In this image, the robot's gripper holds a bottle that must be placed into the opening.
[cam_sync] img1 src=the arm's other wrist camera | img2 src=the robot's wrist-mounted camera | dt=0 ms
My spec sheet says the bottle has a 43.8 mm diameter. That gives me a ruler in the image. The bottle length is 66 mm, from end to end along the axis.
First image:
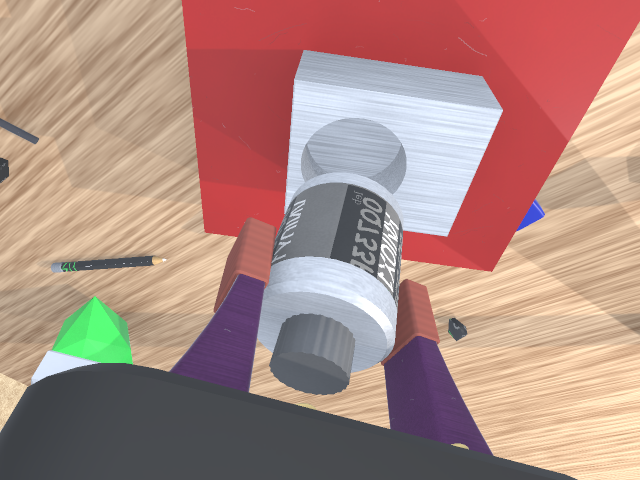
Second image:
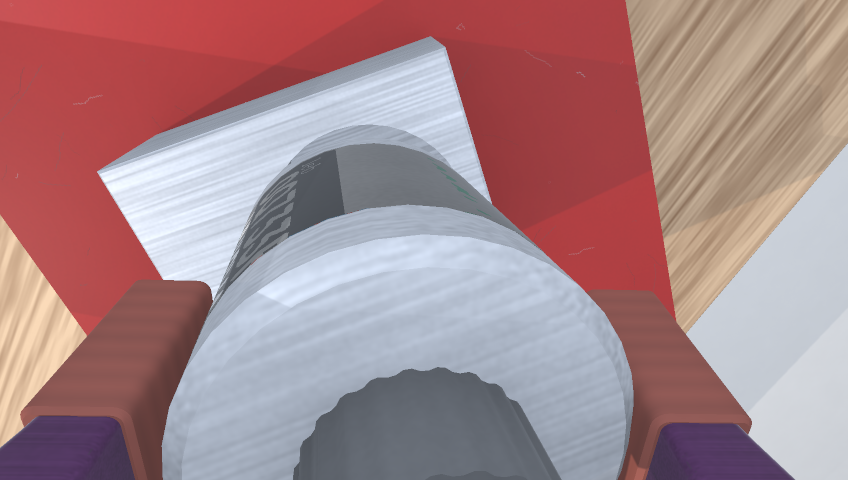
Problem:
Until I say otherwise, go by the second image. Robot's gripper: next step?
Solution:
Tilt the bottle's tail end 5 deg to the left and 5 deg away from the viewer, pivoting on its leading end. Move the bottle 4.8 mm away from the viewer. Then push it straight in.
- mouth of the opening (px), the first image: [353, 167]
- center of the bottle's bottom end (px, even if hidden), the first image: [345, 217]
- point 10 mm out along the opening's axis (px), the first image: [352, 180]
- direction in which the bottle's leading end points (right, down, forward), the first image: [0.20, -0.67, 0.71]
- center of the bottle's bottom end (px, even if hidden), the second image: [369, 257]
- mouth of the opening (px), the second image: [370, 221]
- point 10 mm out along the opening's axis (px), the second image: [370, 238]
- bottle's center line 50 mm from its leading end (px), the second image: [411, 443]
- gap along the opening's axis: 29.3 mm
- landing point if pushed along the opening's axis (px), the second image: [371, 202]
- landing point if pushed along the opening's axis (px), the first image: [347, 175]

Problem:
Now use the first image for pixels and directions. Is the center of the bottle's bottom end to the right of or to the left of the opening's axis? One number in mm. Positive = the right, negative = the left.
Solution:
-2.3

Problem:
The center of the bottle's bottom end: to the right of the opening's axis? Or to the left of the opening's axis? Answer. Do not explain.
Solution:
left
